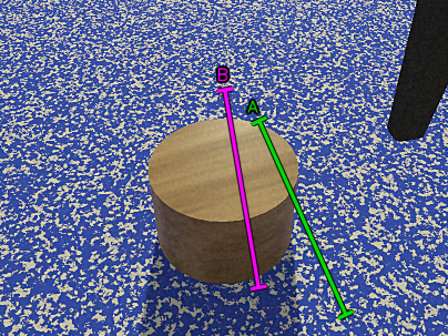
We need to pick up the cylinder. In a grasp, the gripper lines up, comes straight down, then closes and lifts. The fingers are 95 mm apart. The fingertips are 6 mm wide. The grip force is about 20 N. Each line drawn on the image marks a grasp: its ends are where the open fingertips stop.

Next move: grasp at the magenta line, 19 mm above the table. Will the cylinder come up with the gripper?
Yes
